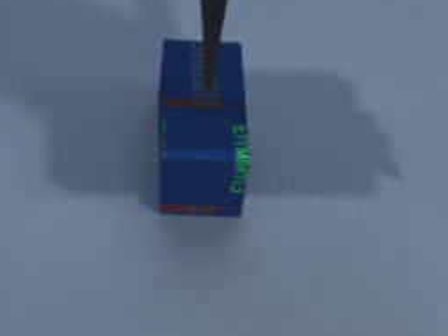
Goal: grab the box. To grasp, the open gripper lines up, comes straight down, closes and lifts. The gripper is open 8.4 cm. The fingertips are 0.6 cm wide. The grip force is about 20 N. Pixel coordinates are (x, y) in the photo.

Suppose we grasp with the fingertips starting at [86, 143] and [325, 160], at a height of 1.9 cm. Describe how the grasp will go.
It's held firmly, and lifts cleanly.
